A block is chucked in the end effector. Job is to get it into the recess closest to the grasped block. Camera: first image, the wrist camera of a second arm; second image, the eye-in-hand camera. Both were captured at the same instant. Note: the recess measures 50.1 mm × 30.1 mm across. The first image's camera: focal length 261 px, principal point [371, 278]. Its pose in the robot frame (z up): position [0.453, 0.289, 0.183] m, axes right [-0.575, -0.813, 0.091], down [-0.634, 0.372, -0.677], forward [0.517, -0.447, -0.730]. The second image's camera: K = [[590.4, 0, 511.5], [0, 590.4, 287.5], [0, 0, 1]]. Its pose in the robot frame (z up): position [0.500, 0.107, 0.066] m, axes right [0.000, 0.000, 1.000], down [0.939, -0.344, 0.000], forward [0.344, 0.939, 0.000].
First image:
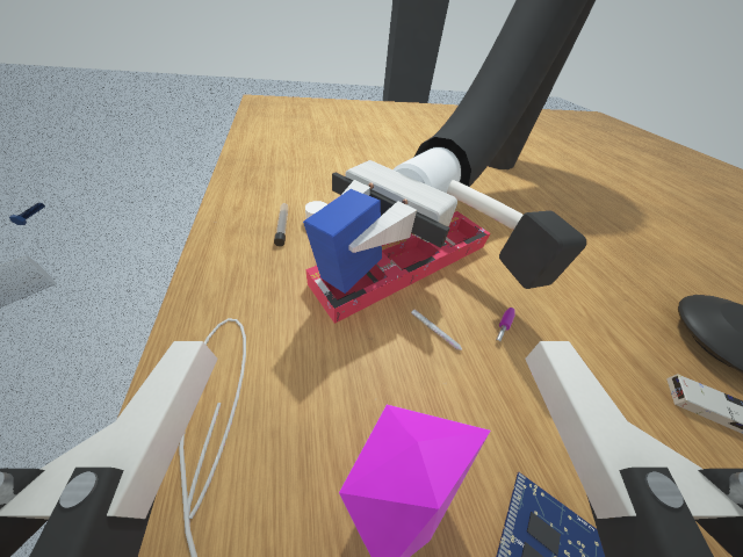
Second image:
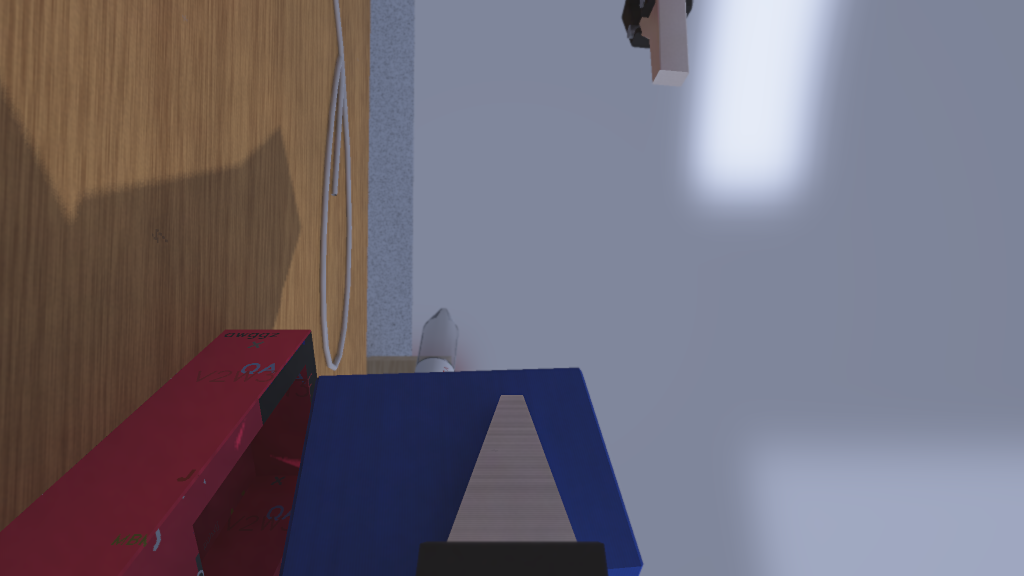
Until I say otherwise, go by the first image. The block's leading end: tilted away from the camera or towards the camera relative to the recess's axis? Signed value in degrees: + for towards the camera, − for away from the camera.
-3
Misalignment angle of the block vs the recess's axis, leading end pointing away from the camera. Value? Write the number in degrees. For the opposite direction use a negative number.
3
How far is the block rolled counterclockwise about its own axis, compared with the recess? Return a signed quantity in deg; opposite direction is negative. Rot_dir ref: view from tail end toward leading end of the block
16
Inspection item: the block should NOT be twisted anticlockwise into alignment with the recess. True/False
True
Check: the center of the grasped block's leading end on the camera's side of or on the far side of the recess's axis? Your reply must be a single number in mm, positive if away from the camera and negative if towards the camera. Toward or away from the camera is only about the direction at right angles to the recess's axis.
3
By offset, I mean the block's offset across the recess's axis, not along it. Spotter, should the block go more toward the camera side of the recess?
Yes
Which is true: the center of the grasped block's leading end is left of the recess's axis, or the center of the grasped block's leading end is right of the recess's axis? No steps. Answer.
left
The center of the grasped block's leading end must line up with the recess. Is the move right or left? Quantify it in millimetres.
right, 2 mm
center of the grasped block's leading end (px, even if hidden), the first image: [352, 268]
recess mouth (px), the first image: [354, 276]
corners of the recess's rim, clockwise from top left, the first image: [319, 276], [368, 256], [387, 276], [337, 300]
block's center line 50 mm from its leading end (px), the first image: [344, 220]
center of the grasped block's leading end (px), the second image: [307, 511]
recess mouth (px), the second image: [272, 494]
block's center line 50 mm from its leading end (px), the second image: [556, 495]
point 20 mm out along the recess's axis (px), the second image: [375, 494]
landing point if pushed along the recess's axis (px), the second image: [275, 511]
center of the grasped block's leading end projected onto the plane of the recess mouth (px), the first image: [351, 273]
